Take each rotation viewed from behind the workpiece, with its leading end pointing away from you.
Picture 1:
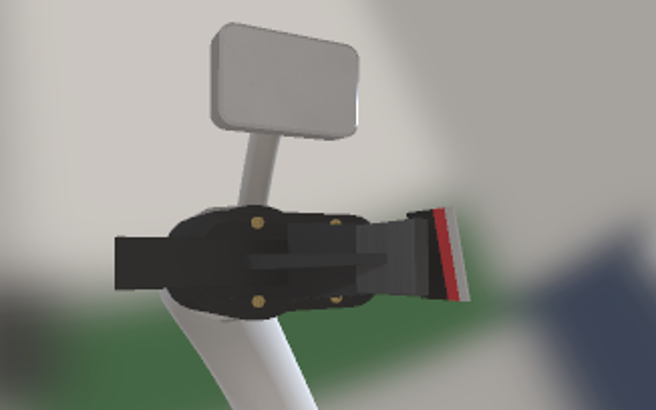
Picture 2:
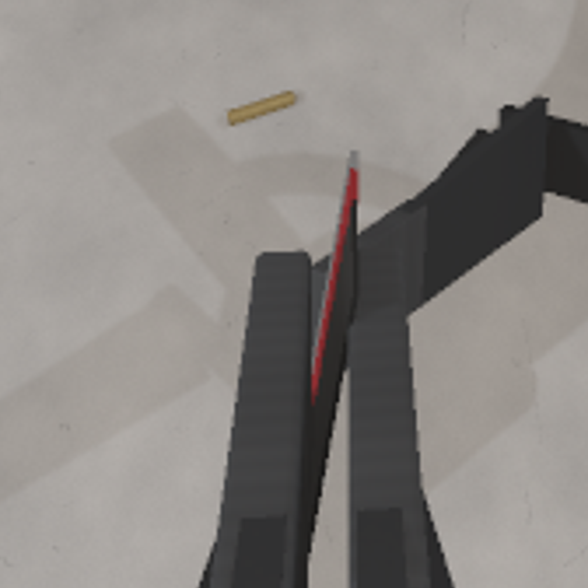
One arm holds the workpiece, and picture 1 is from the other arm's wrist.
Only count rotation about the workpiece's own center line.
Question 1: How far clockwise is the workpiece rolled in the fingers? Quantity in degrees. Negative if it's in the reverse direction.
10
